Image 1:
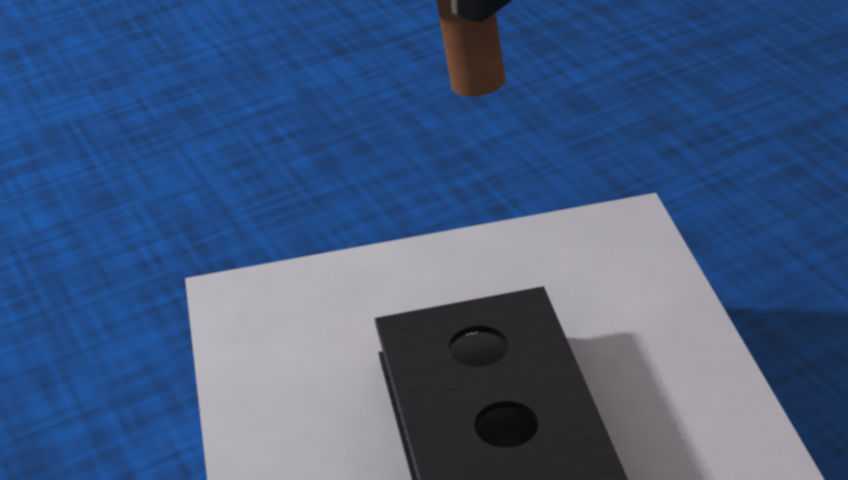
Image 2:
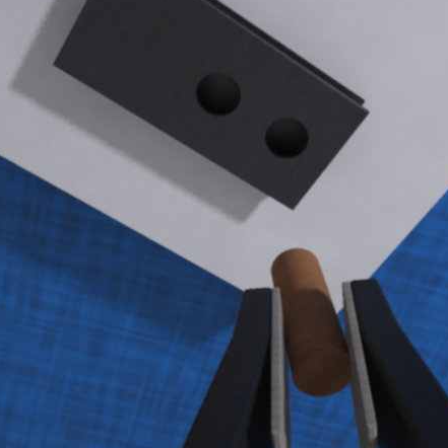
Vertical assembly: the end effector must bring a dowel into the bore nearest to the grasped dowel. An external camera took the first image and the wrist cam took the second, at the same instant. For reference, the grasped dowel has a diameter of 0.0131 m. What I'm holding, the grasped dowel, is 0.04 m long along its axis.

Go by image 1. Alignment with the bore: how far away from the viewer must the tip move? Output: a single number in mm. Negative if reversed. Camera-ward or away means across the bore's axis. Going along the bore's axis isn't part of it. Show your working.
Image 1: tip at (478, 82), bore at (478, 345)
Image 2: tip at (295, 269), bore at (286, 138)
Let g be the gap along the axis, d the offset away from image 1's camera, and s the offset to the right in image 1
s ≈ 3.5 mm
In image 1 it looks 62.3 mm out along the axis: 0.73 g + 0.68 d = 62.3
In image 2 it looks 0.5 mm across the axis (right is positive): 0.65 d - 0.76 s = 0.5
Solving: g = 80.8 mm, d = 4.9 mm
Answer: -4.9
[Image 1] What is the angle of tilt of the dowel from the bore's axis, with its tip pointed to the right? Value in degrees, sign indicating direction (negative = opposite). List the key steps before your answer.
Tip at (478, 82)
10 mm back along its center line: (472, 45)
If it were straight, that would be at (476, 46)
The difference has a component of 4.1 px to the left
At about 4.29 px/mm, that's 4.1 / 4.29 = 1.0 mm
Its back end leans asin(1.0 / 10) = 6° that way, so its tip points to the right
Answer: 6
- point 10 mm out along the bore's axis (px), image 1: (476, 318)
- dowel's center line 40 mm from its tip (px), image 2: (322, 370)
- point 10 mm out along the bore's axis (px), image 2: (287, 148)
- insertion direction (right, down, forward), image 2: [0.01, -0.44, 0.90]
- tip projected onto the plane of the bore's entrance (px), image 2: (288, 153)
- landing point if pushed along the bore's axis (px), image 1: (490, 333)
